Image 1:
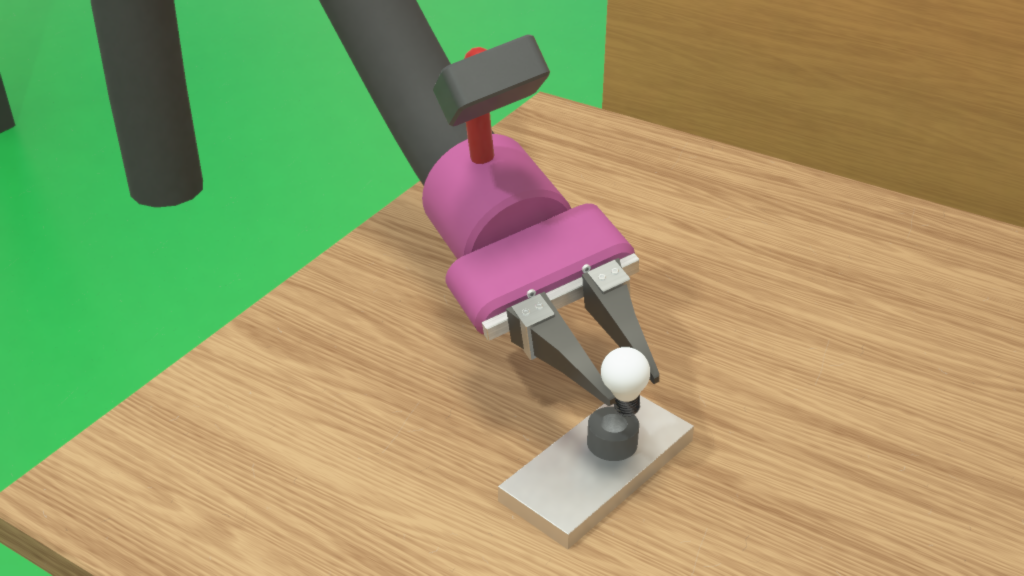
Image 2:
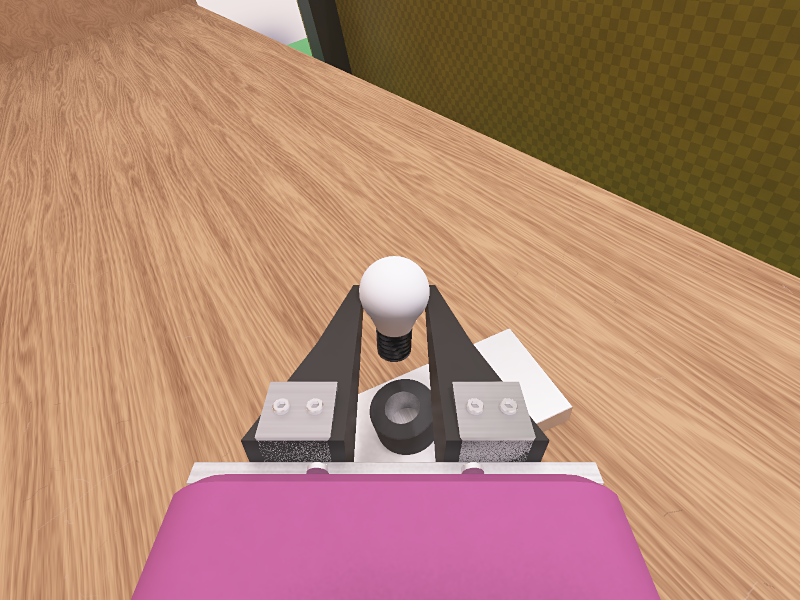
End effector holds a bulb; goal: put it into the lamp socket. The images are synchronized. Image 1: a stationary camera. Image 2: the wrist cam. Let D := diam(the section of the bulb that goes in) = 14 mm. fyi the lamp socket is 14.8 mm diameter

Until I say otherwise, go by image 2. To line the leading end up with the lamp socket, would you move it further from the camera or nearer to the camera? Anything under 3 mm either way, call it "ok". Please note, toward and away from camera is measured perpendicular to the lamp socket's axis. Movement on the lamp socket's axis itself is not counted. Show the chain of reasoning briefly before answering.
Image 2: leading end at [394, 350], lamp socket at [402, 407]
Image 1: leading end at [627, 406], lamp socket at [613, 423]
Let g be the gap along the axis, d the offset away from image 2's camera, and s the offset to the right in image 2
s ≈ 3.7 mm
In image 2 it looks 21.9 mm out along the axis: 0.51 g + 0.86 d - 0.02 s = 21.9
In image 1 it looks 9.1 mm out along the axis: 0.73 g - 0.46 d - 0.5 s = 9.1
Solving: g = 22.6 mm, d = 12.1 mm
=> nearer
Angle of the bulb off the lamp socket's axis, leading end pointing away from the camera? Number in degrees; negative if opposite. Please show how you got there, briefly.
Leading end at [394, 350]
30 mm back along its center line: [394, 290]
If it were straight, that would be at [379, 299]
The difference has a component of 5.0 px further from the camera
At about 2.01 px/mm, that's 5.0 / 2.01 = 2.5 mm
Its top leans asin(2.5 / 30) = 5° that way, so its leading end points nearer to the camera
=> -5
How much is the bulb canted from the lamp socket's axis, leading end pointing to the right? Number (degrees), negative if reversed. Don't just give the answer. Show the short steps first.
Leading end at [394, 350]
30 mm back along its center line: [394, 290]
If it were straight, that would be at [379, 299]
The difference has a component of 17.3 px to the right
At about 2.86 px/mm, that's 17.3 / 2.86 = 6.0 mm
Its top leans asin(6.0 / 30) = 12° that way, so its leading end points to the left
=> -12
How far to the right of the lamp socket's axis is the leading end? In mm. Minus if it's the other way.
3.7
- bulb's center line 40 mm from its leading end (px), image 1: [624, 359]
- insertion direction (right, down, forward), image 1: [0.00, 0.81, 0.59]
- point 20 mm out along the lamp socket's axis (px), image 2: [393, 381]
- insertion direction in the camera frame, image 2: [0.18, 0.67, 0.72]
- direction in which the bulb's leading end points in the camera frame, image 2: [0.00, 0.77, 0.64]
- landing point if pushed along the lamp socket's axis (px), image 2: [403, 380]
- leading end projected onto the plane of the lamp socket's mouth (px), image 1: [624, 438]
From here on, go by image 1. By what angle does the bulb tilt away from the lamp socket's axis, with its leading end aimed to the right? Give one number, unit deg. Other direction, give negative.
4
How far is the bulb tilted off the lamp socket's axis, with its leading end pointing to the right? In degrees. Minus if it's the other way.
4
